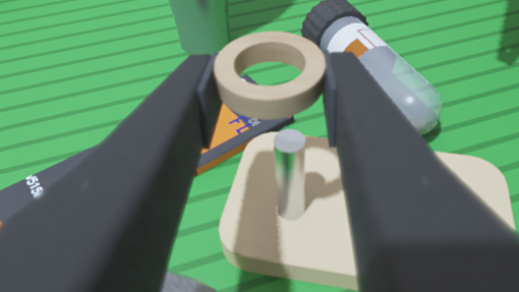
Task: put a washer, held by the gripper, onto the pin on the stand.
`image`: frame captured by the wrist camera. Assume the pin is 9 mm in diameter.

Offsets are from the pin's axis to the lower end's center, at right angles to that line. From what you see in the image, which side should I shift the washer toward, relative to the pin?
The right
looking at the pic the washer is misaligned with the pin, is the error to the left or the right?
to the left
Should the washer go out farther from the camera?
Yes
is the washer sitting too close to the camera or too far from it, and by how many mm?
too close to the camera, 1 mm
